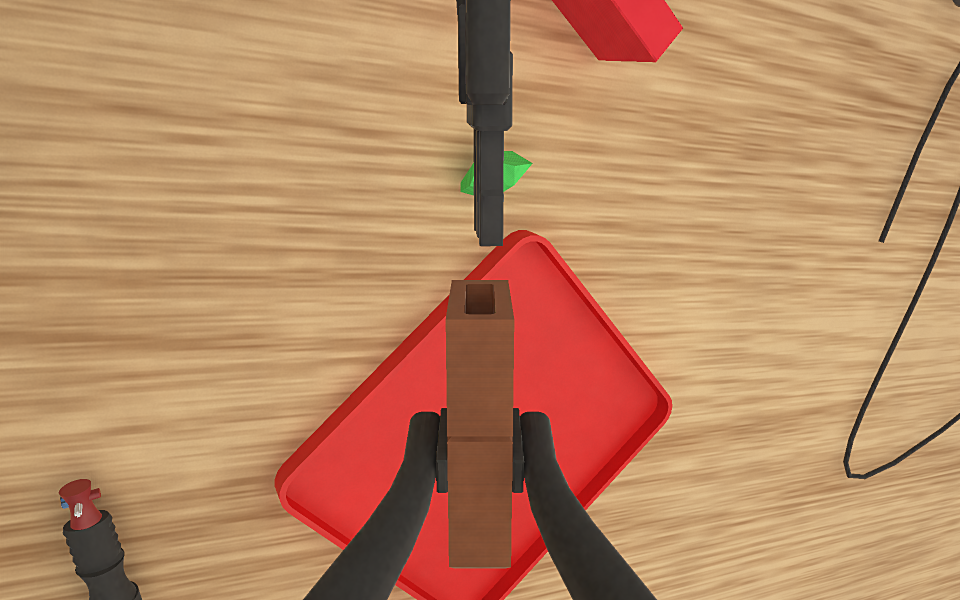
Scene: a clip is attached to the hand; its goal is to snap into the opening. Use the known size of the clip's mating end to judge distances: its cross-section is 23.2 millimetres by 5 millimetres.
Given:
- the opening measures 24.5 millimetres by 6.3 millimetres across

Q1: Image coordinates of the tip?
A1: (487, 237)
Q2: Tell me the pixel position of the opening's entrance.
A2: (480, 297)
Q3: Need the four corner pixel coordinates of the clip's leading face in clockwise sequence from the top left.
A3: (473, 229), (494, 229), (503, 246), (479, 246)
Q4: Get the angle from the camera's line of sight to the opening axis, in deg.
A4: 74.6 degrees
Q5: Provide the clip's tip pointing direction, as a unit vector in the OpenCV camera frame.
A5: [0.00, 0.96, 0.27]
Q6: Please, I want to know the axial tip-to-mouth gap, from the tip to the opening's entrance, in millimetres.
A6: 11 mm
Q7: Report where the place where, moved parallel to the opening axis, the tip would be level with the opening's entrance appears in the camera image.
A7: (487, 285)
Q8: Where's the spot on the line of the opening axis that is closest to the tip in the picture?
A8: (480, 246)
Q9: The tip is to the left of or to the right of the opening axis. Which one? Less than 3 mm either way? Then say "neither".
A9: neither
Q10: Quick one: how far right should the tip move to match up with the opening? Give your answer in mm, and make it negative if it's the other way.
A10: -2
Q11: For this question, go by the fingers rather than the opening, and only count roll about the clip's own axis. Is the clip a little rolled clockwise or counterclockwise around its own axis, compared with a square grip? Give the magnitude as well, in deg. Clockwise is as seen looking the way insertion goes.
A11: 0.0 degrees
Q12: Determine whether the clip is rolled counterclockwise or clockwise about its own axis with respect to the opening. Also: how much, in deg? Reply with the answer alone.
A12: Counterclockwise, 3.9 degrees
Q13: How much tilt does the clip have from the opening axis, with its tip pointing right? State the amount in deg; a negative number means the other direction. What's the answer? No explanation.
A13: 0.1
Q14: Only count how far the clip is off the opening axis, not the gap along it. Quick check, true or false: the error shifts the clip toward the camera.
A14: False
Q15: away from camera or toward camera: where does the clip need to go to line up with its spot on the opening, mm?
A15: toward camera, 11 mm
